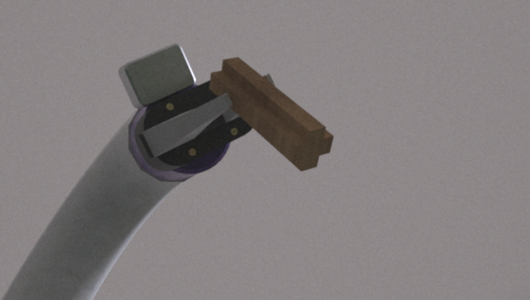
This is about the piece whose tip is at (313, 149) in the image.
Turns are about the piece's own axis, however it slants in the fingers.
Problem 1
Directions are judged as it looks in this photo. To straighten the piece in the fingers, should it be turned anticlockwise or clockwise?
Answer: Anticlockwise
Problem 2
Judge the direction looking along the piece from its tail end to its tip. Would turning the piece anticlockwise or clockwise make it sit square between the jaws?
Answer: Clockwise
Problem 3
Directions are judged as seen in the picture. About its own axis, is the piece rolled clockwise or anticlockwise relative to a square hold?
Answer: Clockwise
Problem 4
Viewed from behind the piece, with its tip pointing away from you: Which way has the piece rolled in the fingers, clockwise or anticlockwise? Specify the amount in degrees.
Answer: Anticlockwise, 15 degrees
